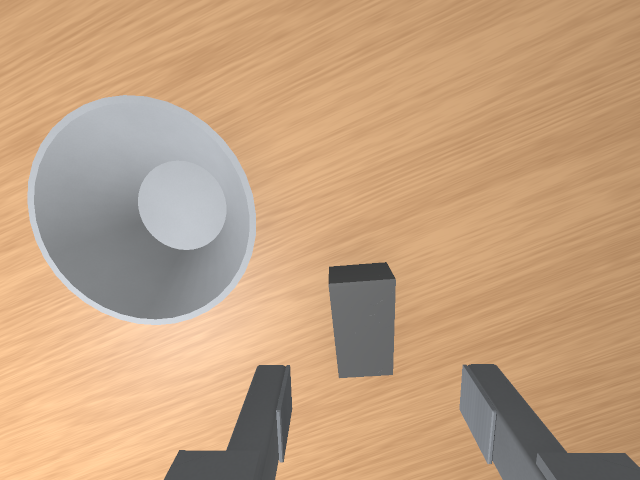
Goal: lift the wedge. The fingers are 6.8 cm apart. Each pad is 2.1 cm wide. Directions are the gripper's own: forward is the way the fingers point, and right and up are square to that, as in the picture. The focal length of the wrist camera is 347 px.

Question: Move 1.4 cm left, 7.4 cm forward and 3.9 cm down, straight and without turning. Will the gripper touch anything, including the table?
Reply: No.

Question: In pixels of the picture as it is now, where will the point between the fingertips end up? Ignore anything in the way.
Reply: [338, 367]
